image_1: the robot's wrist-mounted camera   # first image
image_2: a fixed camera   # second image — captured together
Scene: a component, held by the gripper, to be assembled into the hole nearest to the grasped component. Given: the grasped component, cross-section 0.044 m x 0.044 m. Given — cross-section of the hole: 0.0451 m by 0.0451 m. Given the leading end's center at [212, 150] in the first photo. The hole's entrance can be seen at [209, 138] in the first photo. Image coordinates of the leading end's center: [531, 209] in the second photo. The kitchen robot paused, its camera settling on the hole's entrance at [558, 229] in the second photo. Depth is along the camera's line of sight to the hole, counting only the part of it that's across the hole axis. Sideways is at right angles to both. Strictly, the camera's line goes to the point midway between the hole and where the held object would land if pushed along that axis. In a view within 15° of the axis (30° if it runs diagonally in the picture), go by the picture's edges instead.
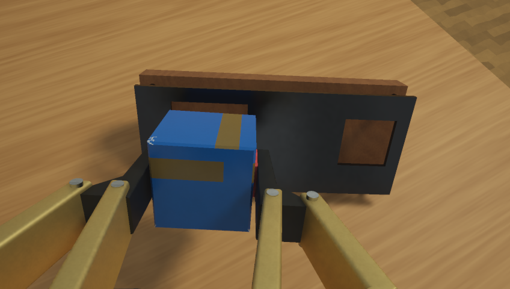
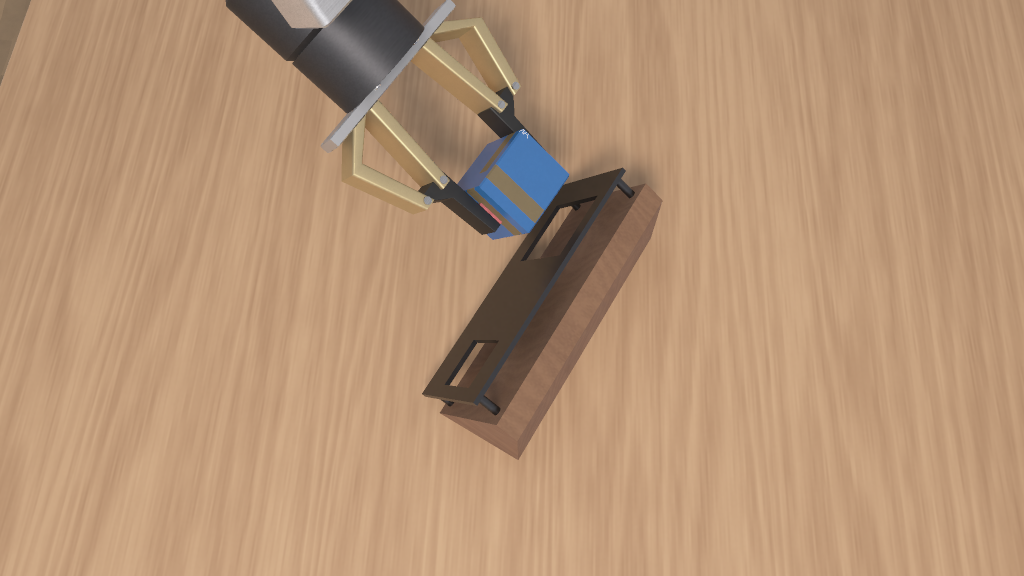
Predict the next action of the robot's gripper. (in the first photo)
Move the component 3.1 mm left and 4.1 mm farther from the camera. Then push it straight in.

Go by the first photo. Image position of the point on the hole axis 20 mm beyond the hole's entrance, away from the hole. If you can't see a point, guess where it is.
[206, 153]

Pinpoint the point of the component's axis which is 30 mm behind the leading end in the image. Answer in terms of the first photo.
[204, 179]

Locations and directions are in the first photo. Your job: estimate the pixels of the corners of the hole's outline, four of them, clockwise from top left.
[170, 101], [248, 104], [245, 171], [174, 169]

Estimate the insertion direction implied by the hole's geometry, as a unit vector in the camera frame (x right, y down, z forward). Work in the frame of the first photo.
[-0.02, -0.43, 0.90]

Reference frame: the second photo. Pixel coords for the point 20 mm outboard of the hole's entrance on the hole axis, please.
[534, 207]

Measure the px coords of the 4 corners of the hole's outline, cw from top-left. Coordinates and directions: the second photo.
[556, 205], [597, 195], [559, 255], [520, 261]

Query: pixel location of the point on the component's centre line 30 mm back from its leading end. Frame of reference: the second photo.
[494, 174]

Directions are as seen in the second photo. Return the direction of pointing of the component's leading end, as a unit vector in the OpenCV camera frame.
[0.70, 0.63, 0.35]

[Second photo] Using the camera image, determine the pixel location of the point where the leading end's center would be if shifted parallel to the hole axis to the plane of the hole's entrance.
[557, 233]

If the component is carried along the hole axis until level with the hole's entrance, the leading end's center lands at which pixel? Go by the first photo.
[216, 133]
